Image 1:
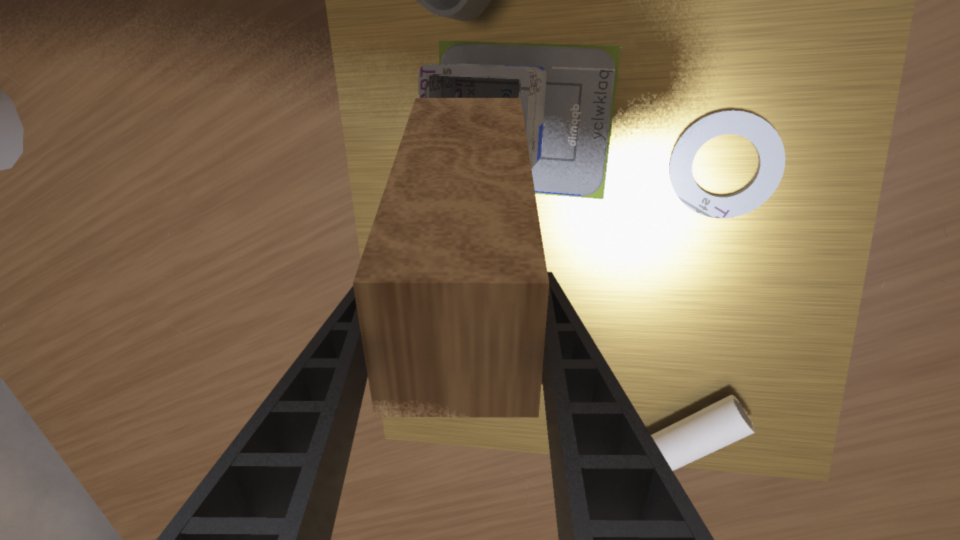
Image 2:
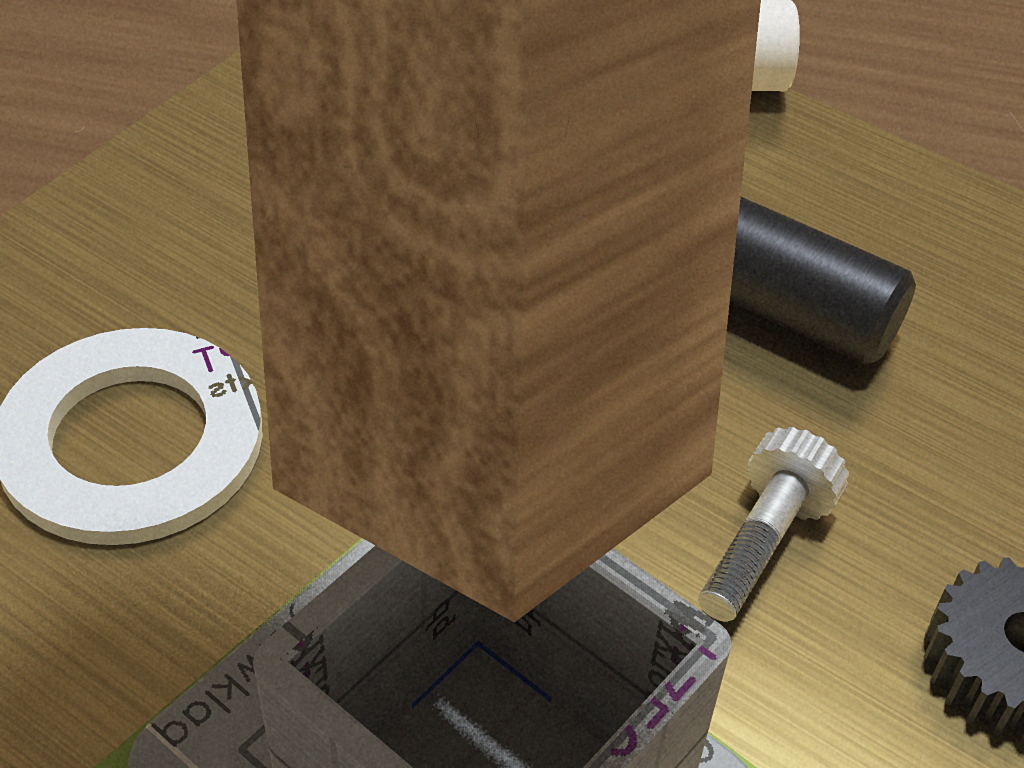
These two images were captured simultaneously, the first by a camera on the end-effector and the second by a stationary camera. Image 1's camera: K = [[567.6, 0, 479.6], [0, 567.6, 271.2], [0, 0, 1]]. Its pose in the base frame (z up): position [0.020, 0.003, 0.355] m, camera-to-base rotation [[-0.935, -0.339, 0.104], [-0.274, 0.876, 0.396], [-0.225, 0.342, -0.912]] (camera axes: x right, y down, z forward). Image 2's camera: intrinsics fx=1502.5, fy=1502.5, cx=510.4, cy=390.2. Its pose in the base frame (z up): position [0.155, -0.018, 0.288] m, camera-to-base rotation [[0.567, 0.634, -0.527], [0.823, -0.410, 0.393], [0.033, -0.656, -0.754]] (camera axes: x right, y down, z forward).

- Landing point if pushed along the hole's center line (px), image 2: (490, 601)
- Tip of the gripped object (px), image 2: (494, 481)
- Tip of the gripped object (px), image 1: (468, 148)
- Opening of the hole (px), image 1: (471, 125)
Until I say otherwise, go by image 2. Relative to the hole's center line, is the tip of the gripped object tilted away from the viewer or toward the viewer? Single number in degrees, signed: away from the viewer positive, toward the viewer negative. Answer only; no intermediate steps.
-18
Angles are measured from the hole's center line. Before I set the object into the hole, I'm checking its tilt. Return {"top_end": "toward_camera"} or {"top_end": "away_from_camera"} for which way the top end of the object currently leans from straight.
{"top_end": "away_from_camera"}
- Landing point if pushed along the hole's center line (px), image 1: (484, 139)
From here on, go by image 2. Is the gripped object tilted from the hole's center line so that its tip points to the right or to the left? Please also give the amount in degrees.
Right, 1°
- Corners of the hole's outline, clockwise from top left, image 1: (428, 75), (519, 79), (514, 174), (428, 167)
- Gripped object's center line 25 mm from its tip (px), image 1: (466, 175)
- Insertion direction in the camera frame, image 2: [-0.03, 0.66, 0.75]
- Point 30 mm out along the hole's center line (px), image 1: (452, 133)
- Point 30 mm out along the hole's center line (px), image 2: (500, 517)
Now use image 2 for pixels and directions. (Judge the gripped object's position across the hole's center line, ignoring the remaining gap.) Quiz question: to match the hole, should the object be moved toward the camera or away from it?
Toward it
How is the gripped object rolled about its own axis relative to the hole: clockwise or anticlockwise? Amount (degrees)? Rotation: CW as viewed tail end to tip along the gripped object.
Anticlockwise, 1°
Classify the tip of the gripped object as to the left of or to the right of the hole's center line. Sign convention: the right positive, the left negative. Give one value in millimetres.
-1
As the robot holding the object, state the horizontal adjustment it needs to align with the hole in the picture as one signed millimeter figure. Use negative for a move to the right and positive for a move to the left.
-1 mm
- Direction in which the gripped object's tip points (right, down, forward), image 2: [-0.02, 0.86, 0.51]
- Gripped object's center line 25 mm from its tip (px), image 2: (497, 301)
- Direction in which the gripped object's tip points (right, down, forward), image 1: [0.01, -0.56, 0.83]
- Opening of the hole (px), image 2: (494, 650)
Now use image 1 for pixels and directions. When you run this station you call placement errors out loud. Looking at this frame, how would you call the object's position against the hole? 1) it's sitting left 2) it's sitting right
2
